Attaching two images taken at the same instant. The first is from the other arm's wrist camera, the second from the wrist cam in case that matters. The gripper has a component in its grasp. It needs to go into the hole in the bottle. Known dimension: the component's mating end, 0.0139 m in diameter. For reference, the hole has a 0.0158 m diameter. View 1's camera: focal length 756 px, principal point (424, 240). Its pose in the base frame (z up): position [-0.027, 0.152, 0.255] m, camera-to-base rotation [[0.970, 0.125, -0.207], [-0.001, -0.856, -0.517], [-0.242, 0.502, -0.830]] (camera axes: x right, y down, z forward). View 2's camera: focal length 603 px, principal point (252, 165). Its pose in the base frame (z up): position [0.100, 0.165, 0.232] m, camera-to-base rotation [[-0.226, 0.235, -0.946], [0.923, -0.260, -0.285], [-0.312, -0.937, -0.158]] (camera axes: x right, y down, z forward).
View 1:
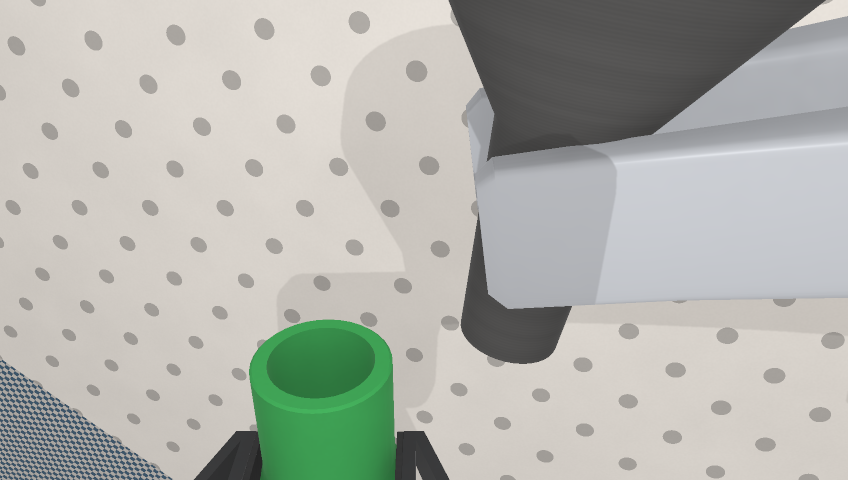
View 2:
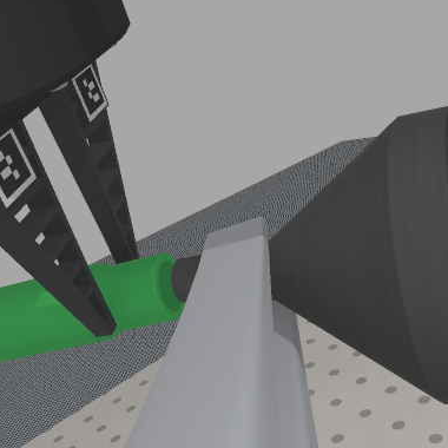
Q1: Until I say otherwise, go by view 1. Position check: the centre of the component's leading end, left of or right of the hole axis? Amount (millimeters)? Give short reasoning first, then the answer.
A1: Tip at (508, 331), hole at (321, 360)
Gap along the axis ≈ 18.6 mm
Pushed straight in, it lands at (500, 448)
Its miss has a component of 176.4 px right
Scale that way ≈ 7.34 px/mm
Offset = 176.4 / 7.34 = 24.0 mm
=> right, 24.0 mm
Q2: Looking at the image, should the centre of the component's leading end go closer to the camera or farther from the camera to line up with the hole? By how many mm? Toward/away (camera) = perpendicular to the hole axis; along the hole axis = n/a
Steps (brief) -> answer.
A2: View 1: tip at (508, 331), hole at (321, 360)
View 2: tip at (183, 280), hole at (171, 285)
Let g be the gap along the axis, d the offset away from view 1's camera, and s the offset to the right in view 1
s ≈ 24.0 mm
In view 1 it looks 0.9 mm out along the axis: 0.77 g + 0.63 d - 0.09 s = 0.9
In view 2 it looks -0.6 mm across the axis (down is positive): 0.82 d + 0.58 s = -0.6
Solving: g = 18.5 mm, d = -17.7 mm
=> farther, 17.7 mm
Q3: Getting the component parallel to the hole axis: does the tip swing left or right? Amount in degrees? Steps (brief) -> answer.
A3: Tip at (508, 331)
30 mm back along its center line: (577, 80)
If it were straight, that would be at (527, 77)
The difference has a component of 50.8 px right
At about 10.59 px/mm, that's 50.8 / 10.59 = 4.8 mm
Its rear end leans asin(4.8 / 30) = 9° that way, so its tip points left
=> right, 9°
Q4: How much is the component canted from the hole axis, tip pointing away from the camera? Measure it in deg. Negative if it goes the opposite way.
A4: 0
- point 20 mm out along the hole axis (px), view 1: (310, 243)
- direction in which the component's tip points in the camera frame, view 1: [-0.16, 0.85, 0.50]
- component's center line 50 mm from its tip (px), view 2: (376, 258)
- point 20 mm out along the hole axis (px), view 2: (230, 272)
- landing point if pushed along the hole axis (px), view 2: (120, 294)
